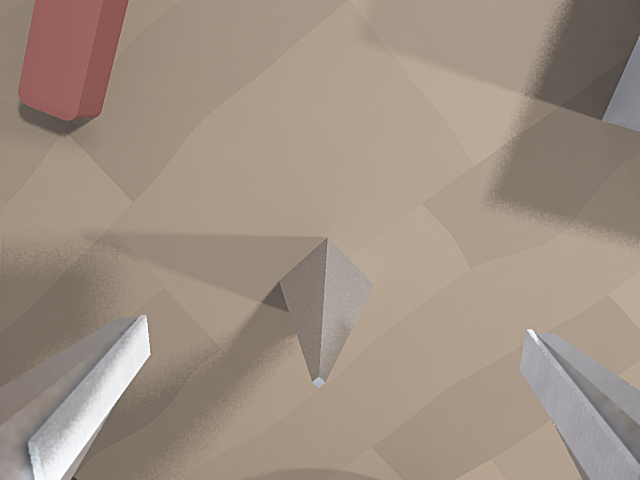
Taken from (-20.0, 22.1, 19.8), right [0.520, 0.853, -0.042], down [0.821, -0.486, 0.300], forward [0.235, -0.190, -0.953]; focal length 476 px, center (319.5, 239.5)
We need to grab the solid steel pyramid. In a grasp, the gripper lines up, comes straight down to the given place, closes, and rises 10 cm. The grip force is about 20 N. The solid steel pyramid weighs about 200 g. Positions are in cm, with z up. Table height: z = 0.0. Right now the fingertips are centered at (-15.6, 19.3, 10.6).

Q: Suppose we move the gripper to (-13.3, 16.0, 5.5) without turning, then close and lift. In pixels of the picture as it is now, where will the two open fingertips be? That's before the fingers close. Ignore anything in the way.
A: (169, 358) and (406, 367)

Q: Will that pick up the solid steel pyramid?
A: No.

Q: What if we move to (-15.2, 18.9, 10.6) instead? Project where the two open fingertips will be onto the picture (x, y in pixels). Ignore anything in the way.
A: (142, 355) and (509, 370)

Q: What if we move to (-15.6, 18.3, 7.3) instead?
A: (165, 295) and (448, 305)

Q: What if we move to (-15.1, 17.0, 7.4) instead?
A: (137, 331) and (413, 341)

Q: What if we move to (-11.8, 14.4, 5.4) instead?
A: (159, 407) and (384, 417)

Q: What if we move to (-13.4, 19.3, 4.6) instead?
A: (252, 300) and (486, 308)

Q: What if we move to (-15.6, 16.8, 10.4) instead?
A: (66, 379) and (414, 394)

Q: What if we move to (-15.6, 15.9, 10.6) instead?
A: (32, 401) and (380, 416)
